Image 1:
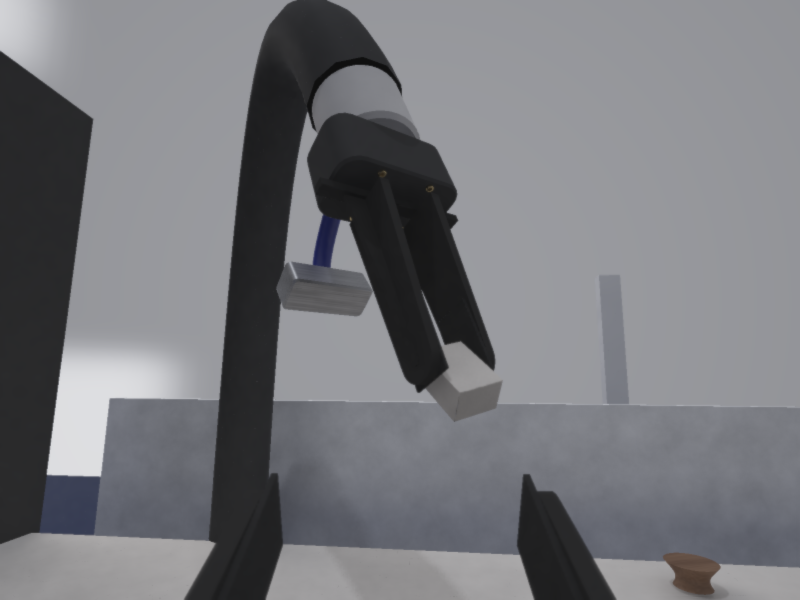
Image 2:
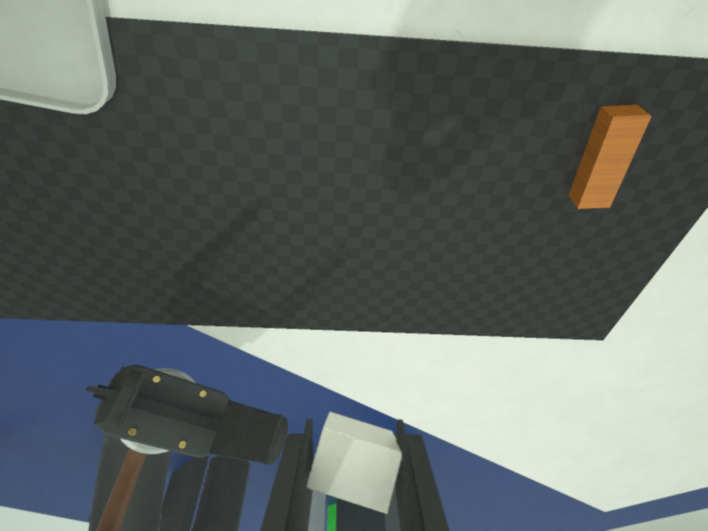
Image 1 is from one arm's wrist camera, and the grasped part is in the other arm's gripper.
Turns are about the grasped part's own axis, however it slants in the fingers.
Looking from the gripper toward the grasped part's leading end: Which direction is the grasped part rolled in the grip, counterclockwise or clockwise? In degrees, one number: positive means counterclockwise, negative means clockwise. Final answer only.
-16

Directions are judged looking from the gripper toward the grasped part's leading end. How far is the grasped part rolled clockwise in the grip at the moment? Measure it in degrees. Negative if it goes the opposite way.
+16

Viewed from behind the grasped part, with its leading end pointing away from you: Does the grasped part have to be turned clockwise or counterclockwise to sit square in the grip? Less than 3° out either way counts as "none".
Counterclockwise

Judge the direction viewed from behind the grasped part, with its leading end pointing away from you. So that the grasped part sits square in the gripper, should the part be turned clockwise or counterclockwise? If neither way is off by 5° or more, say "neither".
Counterclockwise
